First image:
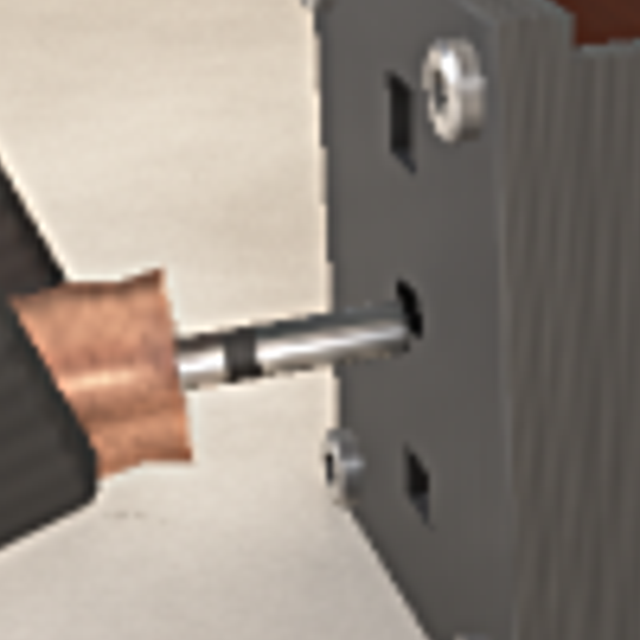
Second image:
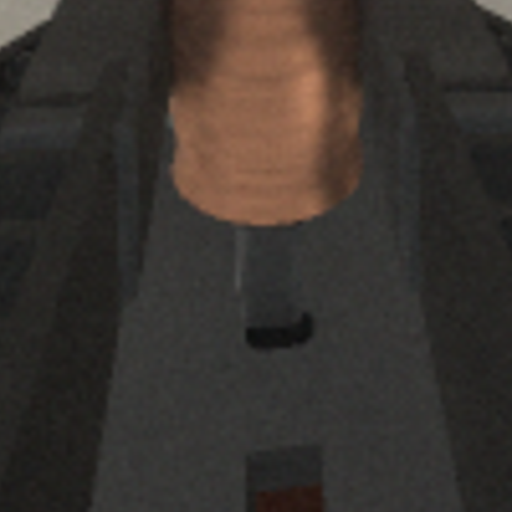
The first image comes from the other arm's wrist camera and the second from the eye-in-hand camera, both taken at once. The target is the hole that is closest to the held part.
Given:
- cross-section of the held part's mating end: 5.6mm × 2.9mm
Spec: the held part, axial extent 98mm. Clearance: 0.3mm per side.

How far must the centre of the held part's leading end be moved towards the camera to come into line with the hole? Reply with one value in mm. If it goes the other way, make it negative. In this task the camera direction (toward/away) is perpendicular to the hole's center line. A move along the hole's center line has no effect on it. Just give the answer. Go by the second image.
1.2
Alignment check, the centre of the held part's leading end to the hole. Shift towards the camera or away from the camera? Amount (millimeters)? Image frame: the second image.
1.2 mm towards
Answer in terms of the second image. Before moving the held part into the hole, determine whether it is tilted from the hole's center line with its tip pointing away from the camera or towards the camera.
Towards
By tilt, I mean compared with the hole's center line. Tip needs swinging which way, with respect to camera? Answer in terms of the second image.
Away from the camera.
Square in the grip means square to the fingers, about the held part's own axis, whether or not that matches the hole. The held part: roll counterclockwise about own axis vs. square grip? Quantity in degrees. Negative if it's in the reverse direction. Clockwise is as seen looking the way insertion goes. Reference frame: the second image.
0
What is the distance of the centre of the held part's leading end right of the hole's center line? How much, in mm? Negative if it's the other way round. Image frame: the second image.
-0.5
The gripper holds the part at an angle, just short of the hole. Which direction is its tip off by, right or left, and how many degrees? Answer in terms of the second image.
Left, 10 degrees
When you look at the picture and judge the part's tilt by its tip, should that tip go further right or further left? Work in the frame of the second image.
The tip should go further right.
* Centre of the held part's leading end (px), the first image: (405, 326)
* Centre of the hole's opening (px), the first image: (409, 307)
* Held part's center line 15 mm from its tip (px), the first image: (200, 360)
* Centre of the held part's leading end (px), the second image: (271, 317)
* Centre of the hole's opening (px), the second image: (280, 330)
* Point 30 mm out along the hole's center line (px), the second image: (218, 71)
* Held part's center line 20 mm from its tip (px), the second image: (267, 130)
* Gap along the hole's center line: 0.5 mm
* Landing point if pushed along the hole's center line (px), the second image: (272, 321)
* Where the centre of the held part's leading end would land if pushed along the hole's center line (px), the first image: (412, 325)
